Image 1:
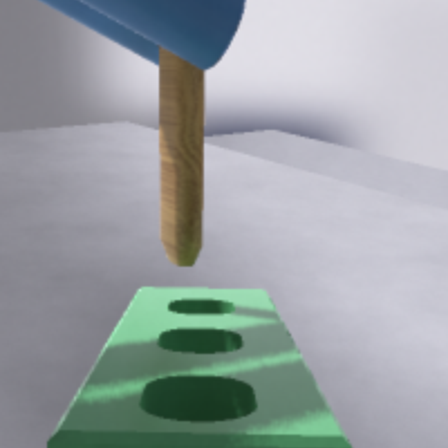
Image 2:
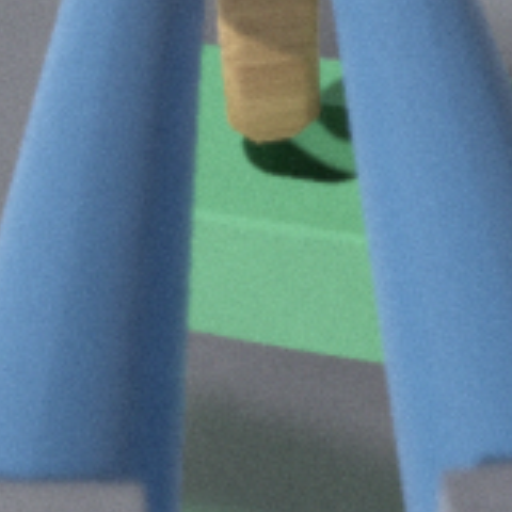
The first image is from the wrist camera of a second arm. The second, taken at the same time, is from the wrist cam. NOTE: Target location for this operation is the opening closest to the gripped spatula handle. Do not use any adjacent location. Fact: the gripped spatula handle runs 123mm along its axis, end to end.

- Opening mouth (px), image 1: (201, 306)
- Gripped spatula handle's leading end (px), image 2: (274, 129)
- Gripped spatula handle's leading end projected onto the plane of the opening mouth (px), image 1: (180, 303)
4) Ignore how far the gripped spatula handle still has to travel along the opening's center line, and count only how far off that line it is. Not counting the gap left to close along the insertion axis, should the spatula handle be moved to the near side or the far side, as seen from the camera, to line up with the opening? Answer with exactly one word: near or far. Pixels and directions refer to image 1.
near
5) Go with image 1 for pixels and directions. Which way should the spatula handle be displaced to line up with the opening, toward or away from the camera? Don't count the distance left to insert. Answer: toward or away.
toward
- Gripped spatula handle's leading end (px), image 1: (181, 262)
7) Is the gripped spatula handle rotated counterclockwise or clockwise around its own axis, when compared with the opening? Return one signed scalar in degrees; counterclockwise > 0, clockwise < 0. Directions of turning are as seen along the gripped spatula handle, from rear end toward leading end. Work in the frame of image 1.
25
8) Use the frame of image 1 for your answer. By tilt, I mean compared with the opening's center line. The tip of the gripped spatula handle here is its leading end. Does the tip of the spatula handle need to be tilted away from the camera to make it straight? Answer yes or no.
no
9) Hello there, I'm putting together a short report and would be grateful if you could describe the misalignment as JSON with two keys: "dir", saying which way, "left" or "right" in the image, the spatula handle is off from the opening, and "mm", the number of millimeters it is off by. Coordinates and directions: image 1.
{"dir": "left", "mm": 4.1}
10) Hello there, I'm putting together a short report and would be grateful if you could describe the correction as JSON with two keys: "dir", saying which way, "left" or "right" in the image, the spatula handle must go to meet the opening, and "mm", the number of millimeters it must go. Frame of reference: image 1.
{"dir": "right", "mm": 4.1}
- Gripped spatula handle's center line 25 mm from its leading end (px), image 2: (269, 13)
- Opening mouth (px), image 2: (311, 140)
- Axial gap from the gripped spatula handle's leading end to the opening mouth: 8.0 mm
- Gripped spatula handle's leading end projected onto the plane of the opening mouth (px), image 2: (282, 162)
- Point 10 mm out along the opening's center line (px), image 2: (302, 98)
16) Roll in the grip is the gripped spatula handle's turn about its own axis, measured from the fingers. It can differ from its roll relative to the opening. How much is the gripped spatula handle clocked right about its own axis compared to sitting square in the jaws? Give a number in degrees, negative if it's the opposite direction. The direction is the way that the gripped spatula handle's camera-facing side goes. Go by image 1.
7
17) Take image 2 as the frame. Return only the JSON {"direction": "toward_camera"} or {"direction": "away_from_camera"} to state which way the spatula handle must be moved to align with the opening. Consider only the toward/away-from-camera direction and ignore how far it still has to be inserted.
{"direction": "away_from_camera"}
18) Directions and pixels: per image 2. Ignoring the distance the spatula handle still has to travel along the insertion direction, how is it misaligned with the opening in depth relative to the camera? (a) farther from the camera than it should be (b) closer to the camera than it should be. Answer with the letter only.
b
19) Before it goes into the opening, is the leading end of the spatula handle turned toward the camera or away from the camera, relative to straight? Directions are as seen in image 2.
away
